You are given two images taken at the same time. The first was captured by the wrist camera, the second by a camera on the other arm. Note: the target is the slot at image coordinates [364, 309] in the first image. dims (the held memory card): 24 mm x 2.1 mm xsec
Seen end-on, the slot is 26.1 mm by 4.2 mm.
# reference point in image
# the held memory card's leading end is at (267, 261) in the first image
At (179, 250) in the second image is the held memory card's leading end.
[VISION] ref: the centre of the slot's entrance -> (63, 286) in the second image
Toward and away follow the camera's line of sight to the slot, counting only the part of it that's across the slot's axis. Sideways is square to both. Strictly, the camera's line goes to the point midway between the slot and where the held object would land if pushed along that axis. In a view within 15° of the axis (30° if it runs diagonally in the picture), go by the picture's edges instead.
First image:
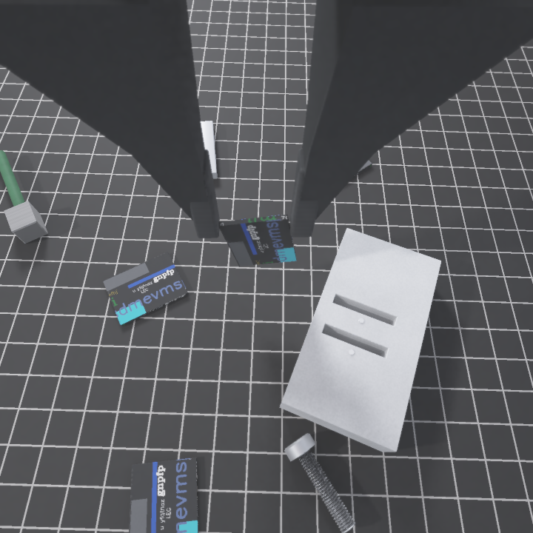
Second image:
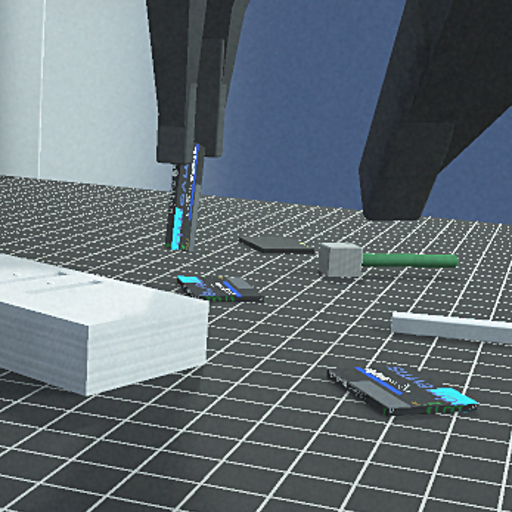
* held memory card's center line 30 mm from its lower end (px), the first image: (253, 223)
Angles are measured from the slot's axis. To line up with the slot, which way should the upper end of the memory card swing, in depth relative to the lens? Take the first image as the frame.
Away from the lens
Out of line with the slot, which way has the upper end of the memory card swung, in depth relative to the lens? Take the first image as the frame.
Toward the lens
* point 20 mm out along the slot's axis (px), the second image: (66, 211)
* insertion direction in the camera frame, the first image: [-0.02, 0.44, 0.90]
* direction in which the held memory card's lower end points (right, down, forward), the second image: [-0.11, 0.99, 0.04]
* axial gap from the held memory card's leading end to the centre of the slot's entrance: 5.9 mm
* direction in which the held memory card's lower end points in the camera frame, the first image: [0.16, 0.43, 0.89]
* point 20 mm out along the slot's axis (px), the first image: (378, 291)
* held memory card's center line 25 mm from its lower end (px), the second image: (189, 165)
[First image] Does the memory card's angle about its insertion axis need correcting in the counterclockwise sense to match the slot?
No.
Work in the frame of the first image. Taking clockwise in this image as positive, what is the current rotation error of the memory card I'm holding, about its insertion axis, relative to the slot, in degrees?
-24°
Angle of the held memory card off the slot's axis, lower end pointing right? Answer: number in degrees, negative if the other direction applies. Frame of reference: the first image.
10
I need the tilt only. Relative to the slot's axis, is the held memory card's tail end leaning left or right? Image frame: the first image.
left
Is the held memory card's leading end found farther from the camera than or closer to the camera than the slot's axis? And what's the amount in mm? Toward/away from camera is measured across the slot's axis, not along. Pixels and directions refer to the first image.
farther, 3.7 mm
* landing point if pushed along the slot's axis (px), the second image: (178, 270)
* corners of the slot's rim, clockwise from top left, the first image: (335, 293), (397, 316), (394, 326), (332, 302)
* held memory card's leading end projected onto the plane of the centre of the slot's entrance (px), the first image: (267, 267)
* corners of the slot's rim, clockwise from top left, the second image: (20, 291), (93, 279), (104, 282), (31, 294)
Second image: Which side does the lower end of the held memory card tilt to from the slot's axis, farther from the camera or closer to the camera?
closer
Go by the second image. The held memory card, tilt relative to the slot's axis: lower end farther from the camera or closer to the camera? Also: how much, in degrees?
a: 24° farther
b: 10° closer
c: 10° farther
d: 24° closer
b
